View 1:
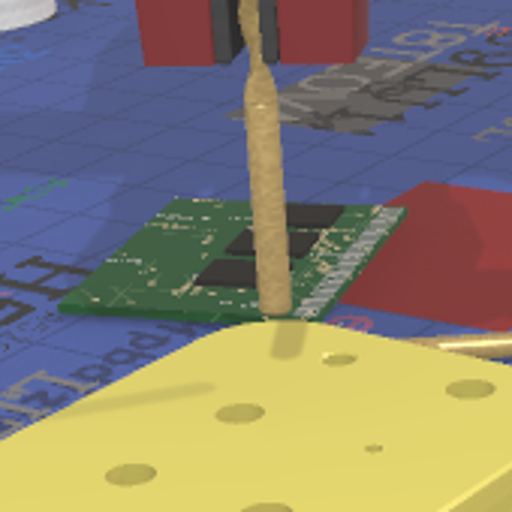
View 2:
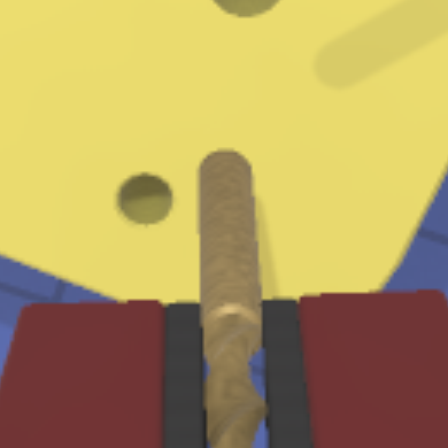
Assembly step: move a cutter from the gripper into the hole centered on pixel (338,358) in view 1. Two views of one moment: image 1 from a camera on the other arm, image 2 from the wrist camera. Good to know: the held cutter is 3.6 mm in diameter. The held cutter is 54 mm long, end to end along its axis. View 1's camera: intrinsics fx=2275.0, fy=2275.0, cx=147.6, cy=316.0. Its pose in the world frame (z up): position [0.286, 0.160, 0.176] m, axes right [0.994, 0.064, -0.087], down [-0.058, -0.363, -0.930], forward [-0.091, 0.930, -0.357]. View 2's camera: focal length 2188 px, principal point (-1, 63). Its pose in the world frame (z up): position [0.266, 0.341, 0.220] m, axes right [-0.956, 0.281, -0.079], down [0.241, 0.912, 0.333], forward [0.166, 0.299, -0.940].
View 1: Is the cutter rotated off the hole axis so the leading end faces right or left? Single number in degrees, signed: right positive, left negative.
0
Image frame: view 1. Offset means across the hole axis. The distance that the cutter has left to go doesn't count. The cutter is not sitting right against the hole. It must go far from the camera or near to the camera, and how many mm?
Far from the camera, by 4 mm.
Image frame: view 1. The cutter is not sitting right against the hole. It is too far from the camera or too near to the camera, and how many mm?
Too near to the camera, by 4 mm.
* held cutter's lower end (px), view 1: (275, 310)
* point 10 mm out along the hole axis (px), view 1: (333, 275)
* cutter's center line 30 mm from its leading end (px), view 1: (257, 47)
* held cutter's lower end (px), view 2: (225, 172)
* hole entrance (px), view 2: (145, 201)
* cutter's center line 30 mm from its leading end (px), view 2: (235, 385)
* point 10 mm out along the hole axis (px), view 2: (143, 260)
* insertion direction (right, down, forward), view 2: [0.08, -0.33, 0.94]
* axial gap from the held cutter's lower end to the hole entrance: 8 mm
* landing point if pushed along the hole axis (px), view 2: (223, 130)
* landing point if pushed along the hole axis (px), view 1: (280, 374)
